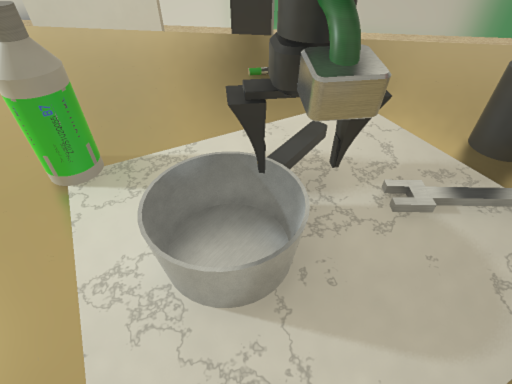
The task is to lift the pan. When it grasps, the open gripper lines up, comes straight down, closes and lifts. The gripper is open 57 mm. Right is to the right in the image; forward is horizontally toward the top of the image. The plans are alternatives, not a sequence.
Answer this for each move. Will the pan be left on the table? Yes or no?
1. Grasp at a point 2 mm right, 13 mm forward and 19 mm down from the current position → Yes
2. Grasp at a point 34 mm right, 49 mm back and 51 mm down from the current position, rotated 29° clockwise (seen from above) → Yes
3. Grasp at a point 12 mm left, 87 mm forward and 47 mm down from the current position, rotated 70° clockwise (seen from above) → Yes
